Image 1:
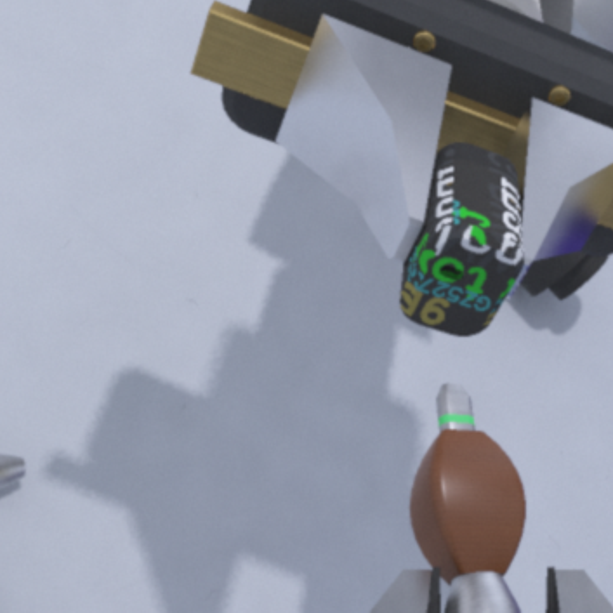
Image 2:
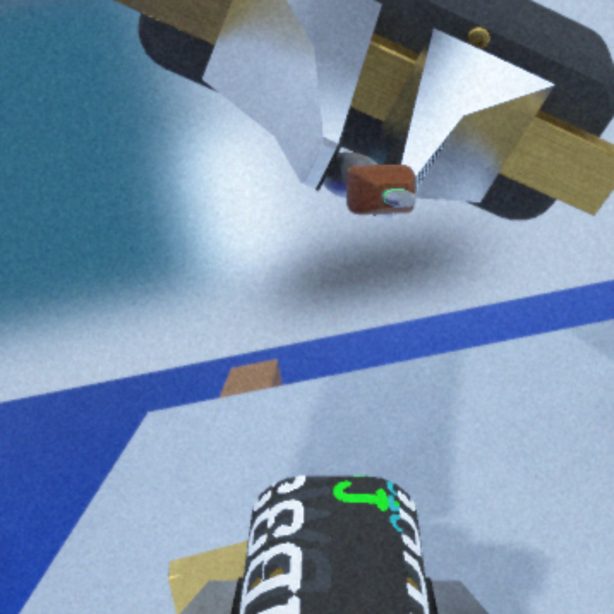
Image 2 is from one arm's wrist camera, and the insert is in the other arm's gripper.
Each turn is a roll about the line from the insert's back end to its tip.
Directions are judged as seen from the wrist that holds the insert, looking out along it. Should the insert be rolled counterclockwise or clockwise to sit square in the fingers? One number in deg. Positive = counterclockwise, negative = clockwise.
24.2

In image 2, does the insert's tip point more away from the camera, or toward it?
toward

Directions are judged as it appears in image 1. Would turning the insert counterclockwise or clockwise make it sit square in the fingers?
counterclockwise

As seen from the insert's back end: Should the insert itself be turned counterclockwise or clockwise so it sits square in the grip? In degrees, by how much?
24.2° counterclockwise
